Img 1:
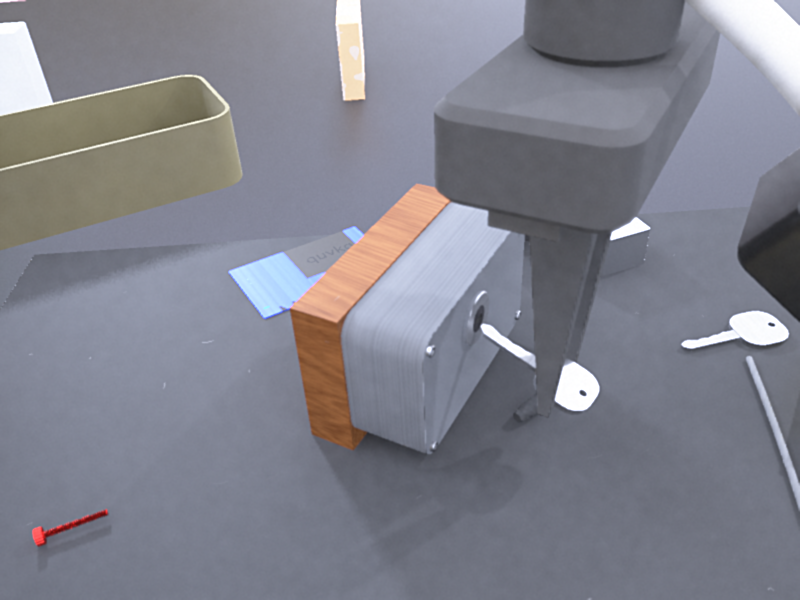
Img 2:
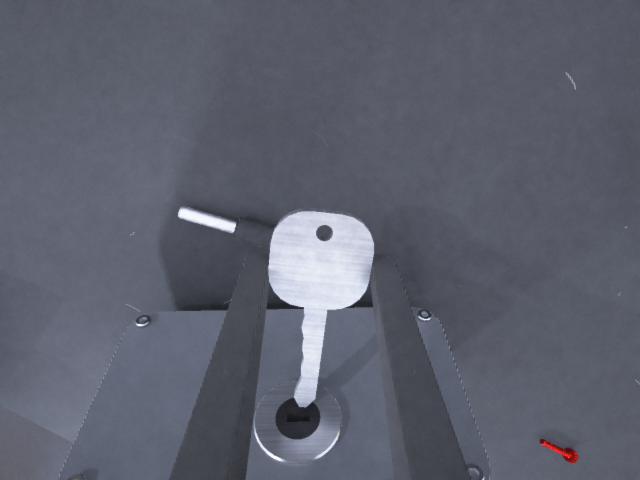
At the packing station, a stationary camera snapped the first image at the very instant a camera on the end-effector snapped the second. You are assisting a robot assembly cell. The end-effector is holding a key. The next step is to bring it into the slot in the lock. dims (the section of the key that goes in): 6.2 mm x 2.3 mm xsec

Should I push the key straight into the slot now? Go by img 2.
Not yet. Swing the key's rear end 8° to the left and 18° nearer to the camera, pivoting on its leading end. Shift the key 1.5 mm to the left and 2.8 mm nearer to the camera. Then slide it straight in.
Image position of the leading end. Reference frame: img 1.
[481, 326]
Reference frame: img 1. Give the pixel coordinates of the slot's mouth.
[478, 318]
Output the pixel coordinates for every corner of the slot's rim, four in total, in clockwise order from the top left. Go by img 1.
[481, 312], [481, 316], [475, 325], [475, 320]
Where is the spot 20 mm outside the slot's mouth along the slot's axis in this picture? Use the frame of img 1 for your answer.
[523, 331]
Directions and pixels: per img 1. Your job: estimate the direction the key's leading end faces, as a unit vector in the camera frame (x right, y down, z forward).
[-0.79, -0.55, 0.28]
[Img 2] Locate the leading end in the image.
[302, 404]
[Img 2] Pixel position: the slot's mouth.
[297, 417]
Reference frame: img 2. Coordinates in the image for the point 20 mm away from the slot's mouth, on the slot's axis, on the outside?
[295, 372]
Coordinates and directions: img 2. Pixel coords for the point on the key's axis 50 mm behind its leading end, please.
[324, 231]
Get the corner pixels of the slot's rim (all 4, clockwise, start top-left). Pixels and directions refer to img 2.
[286, 413], [309, 412], [309, 421], [285, 422]
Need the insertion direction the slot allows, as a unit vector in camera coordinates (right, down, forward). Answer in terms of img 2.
[0.00, 0.80, 0.60]
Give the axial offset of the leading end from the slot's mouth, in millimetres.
1.7 mm
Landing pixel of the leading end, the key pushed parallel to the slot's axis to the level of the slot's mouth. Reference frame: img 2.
[302, 407]
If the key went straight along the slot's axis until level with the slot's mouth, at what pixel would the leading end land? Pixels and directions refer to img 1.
[477, 325]
